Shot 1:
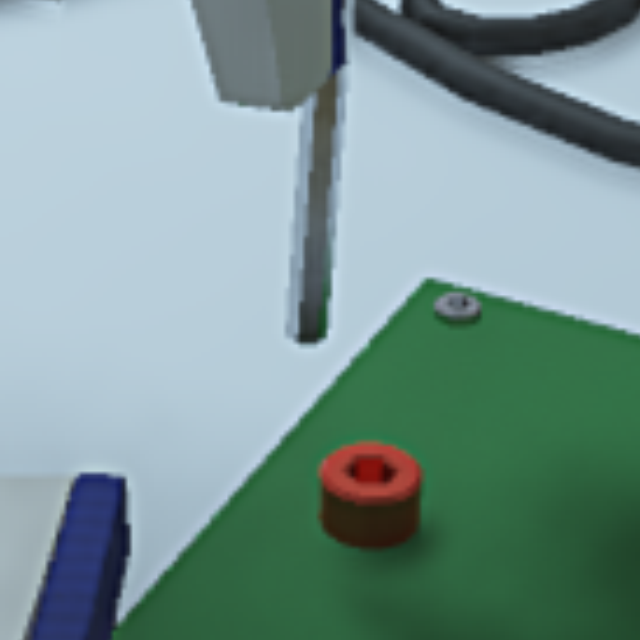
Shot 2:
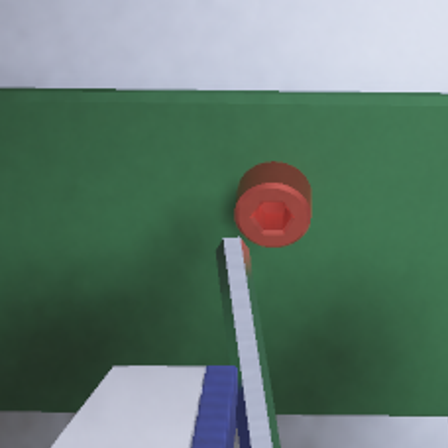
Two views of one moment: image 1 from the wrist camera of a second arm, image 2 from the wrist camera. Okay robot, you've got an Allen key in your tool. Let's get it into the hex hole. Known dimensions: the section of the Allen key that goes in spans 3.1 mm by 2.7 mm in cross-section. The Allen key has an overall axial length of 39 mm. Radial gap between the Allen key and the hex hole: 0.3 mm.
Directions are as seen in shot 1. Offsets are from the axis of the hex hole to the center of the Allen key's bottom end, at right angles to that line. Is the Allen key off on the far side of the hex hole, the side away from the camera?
No

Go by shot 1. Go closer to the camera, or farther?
Farther.

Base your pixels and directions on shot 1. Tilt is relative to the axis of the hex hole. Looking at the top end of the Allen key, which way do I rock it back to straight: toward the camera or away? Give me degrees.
Toward the camera, 8°

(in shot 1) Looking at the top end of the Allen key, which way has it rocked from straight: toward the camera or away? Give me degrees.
Away from the camera, 8°

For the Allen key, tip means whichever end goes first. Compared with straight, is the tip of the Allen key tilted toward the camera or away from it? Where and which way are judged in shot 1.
The tip is tilted 8° toward the camera.

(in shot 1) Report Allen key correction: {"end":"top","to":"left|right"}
{"end":"top","to":"left"}

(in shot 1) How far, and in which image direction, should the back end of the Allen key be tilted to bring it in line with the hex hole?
2° to the left

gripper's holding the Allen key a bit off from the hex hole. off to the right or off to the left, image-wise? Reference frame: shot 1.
to the left
